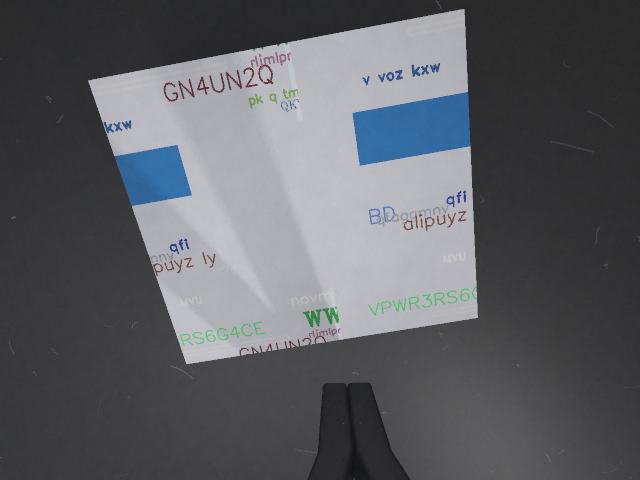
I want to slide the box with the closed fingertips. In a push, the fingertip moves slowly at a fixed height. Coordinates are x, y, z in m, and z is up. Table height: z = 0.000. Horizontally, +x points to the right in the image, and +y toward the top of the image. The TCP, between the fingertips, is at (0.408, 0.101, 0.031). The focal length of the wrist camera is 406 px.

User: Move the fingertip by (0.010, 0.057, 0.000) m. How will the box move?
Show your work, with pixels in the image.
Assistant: The push goes from (346, 399) to (388, 231).
In the image, it goes mostly up.
The center of mass is at (306, 192). Projected to the push's height, it's at (305, 202).
The push's line passes right of the center of mass.
Pushing up, right of the center of mass, turns it counterclockwise.
Answer: It slides, and turns counterclockwise by about 20° (seen from above).

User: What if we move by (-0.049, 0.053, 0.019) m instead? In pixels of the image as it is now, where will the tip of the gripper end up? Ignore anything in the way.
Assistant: (143, 275)

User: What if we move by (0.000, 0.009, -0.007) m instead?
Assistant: (345, 362)

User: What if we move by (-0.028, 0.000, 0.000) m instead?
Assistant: (260, 400)

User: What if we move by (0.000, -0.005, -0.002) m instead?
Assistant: (345, 407)
